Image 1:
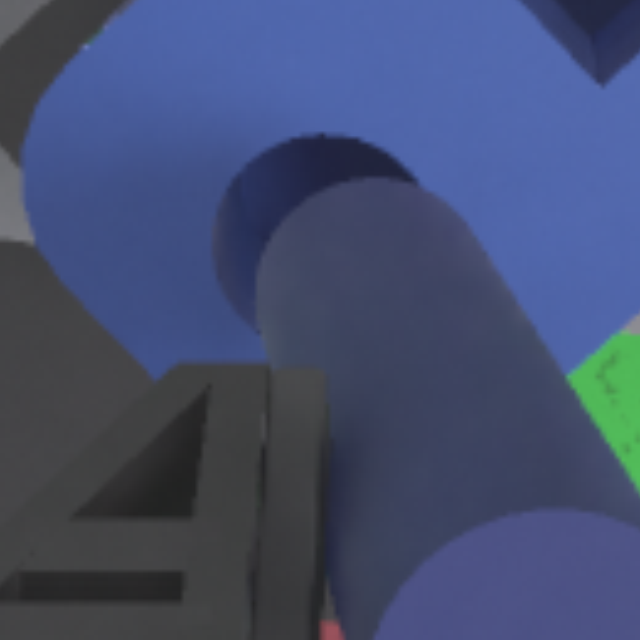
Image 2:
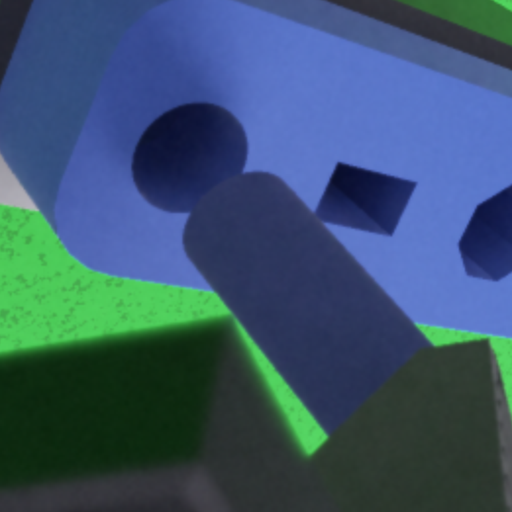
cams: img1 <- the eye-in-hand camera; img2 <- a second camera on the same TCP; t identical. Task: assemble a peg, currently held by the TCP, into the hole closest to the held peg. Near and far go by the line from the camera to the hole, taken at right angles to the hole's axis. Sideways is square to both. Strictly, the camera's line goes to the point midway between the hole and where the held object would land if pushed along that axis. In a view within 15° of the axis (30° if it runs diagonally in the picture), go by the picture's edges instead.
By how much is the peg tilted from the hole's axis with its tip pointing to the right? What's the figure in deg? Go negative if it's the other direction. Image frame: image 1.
-9

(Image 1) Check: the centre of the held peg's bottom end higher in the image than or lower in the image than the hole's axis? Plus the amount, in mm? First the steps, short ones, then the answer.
Tip at (372, 293), hole at (325, 245)
Gap along the axis ≈ 10.1 mm
Pushed straight in, it lands at (380, 249)
Its miss has a component of 3.3 px toward the bottom of the picture
Scale that way ≈ 16.5 px/mm
Offset = 3.3 / 16.5 = 0.2 mm
Answer: 0.2 mm lower

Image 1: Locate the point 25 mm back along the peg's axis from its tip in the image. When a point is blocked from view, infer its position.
(433, 430)

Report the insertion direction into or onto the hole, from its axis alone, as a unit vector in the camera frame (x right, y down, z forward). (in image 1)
[0.00, -0.14, 0.99]

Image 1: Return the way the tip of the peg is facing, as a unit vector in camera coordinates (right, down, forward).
[-0.16, -0.14, 0.98]

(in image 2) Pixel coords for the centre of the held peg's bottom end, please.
(239, 222)

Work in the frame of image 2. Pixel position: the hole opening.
(191, 158)

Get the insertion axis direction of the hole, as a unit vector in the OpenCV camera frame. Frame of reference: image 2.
[-0.56, -0.46, 0.68]

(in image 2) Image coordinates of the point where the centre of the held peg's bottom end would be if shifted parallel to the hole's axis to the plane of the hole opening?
(201, 181)
